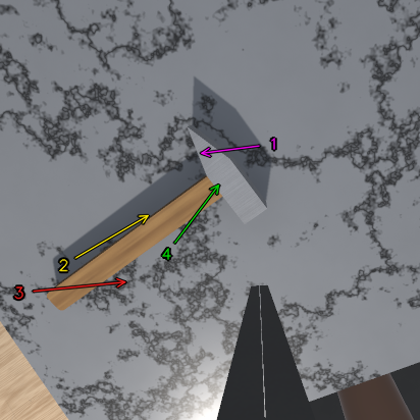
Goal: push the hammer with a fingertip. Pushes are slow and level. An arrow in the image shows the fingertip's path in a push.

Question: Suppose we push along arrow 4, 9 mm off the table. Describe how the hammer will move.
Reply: It slides, and turns clockwise by about 30° (seen from above).
